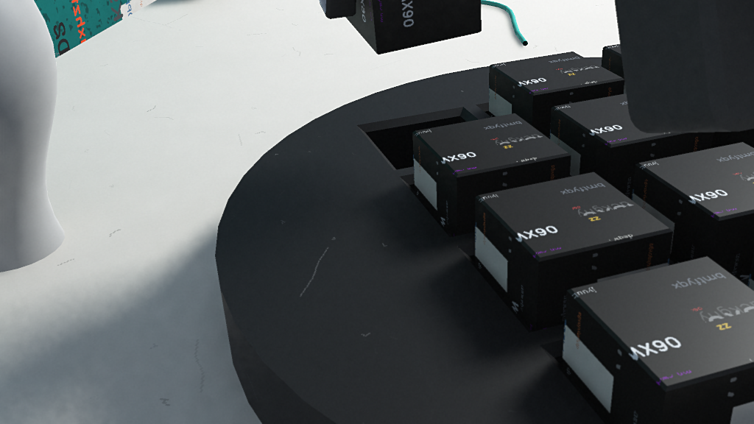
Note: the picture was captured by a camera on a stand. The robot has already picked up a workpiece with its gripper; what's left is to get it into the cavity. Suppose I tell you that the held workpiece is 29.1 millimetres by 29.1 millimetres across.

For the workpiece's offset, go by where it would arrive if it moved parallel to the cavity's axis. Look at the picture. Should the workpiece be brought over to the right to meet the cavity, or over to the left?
right
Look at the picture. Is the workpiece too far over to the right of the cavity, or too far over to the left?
left
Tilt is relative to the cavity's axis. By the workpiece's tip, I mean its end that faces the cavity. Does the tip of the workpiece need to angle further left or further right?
Further left
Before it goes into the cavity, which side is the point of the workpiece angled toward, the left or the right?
It's angled toward the right.
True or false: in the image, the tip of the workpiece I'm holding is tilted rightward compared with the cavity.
True
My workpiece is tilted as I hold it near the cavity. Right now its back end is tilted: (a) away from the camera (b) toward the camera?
b
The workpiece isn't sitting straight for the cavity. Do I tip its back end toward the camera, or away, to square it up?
Away
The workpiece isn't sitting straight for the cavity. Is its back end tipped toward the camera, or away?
Toward
